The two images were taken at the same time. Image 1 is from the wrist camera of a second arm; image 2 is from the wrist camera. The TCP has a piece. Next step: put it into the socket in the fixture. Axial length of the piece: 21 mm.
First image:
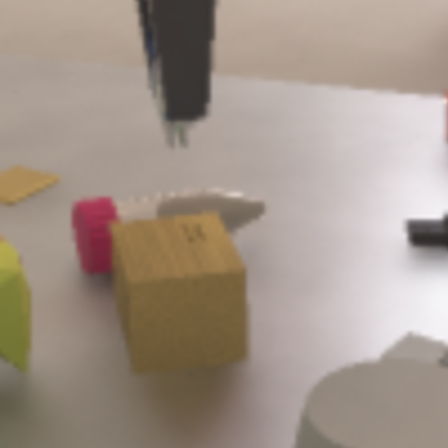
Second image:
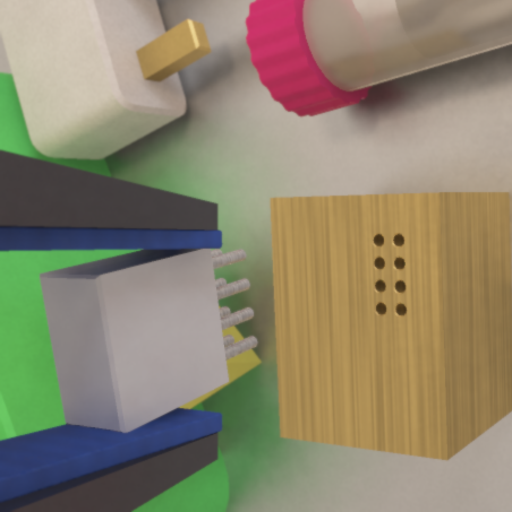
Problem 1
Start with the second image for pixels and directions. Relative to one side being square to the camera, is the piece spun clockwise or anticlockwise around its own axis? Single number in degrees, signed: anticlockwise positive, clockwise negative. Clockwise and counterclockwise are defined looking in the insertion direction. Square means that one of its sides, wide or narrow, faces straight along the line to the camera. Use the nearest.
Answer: -17.0
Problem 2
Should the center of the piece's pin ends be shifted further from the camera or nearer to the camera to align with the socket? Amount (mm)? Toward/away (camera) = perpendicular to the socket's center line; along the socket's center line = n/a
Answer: Nearer, 4.2 mm
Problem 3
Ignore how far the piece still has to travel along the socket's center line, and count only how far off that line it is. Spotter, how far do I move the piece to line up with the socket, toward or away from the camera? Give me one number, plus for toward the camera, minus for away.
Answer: +4.2 mm
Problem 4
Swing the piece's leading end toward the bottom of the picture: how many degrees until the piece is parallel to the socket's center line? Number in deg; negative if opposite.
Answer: 6.6
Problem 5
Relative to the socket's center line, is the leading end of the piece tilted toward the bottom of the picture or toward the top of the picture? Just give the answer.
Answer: Up
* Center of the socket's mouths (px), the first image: (193, 231)
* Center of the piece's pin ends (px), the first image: (174, 139)
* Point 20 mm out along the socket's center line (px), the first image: (191, 164)
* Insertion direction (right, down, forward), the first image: [0.05, 0.96, 0.29]
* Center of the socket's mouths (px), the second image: (389, 275)
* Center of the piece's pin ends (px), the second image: (235, 298)
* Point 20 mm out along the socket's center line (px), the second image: (305, 292)
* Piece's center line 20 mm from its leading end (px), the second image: (85, 352)
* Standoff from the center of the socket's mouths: 27.6 mm
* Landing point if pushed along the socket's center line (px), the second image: (365, 273)
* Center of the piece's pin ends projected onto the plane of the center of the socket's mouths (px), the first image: (178, 233)
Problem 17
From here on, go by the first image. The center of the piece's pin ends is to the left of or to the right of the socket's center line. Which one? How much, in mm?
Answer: Left, 4.3 mm
